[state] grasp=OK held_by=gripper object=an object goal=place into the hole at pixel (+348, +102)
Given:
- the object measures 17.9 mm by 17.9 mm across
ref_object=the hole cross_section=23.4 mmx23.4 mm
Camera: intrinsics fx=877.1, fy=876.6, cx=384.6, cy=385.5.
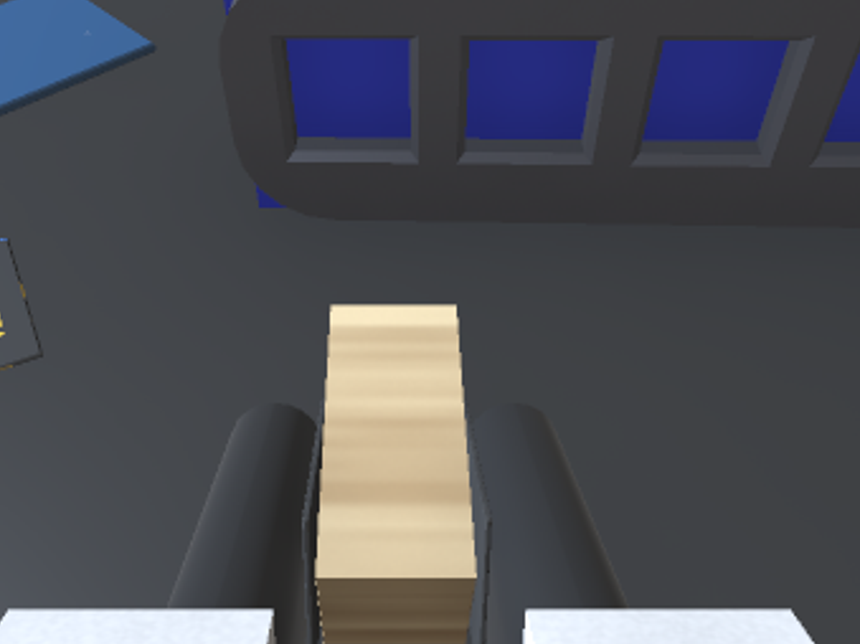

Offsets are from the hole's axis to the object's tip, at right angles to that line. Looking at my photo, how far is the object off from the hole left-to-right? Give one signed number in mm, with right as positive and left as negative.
+12.4 mm

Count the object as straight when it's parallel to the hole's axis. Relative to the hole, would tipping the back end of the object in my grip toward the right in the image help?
No

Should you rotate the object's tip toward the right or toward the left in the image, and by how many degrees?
Toward the right, 4°

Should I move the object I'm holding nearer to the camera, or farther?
I should move it nearer.

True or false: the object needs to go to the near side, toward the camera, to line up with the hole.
True
